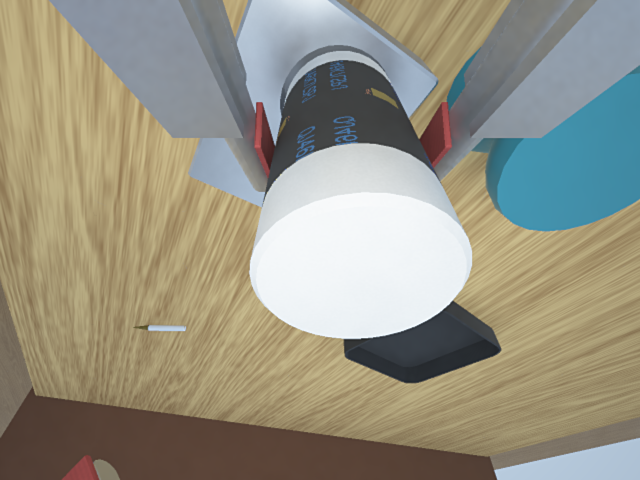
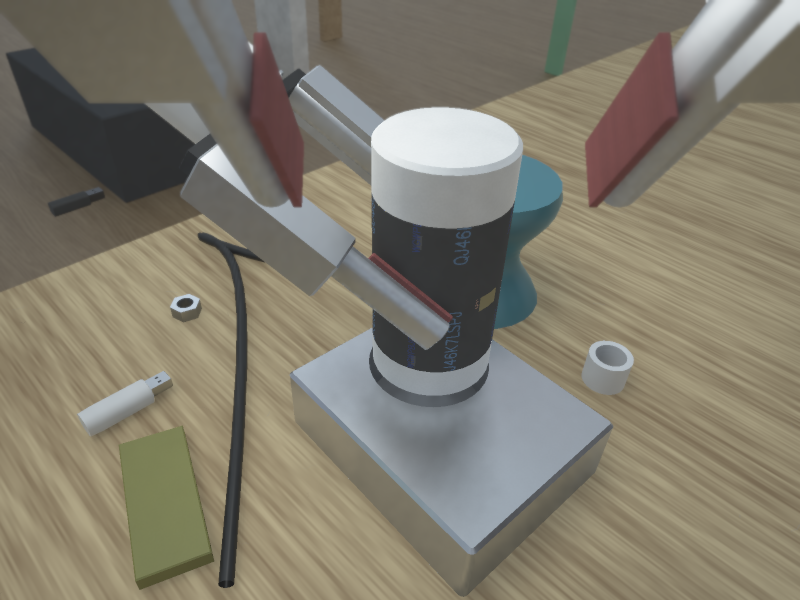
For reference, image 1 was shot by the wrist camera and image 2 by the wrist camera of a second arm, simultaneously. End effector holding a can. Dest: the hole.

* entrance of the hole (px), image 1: (336, 109)
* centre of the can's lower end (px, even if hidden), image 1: (339, 111)
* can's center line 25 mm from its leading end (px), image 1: (341, 132)
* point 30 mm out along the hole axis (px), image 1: (339, 134)
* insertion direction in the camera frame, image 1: [-0.01, -0.70, 0.71]
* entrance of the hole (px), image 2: (428, 361)
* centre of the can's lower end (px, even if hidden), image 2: (430, 354)
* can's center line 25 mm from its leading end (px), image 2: (433, 317)
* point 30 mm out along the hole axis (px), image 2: (433, 316)
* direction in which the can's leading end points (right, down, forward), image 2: [-0.02, 0.77, 0.63]
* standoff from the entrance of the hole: 3.0 mm
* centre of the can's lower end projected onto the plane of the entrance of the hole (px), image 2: (430, 359)
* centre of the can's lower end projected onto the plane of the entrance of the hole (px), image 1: (339, 109)

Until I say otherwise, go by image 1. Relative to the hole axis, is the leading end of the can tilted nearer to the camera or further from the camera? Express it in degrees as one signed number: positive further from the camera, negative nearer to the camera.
+0.6

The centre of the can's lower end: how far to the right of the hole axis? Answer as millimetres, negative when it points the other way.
+1.6

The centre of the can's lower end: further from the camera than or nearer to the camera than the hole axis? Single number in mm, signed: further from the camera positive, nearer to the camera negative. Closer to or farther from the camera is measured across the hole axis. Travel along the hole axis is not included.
+0.4

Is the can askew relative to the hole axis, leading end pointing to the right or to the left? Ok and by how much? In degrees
0.4 degrees right
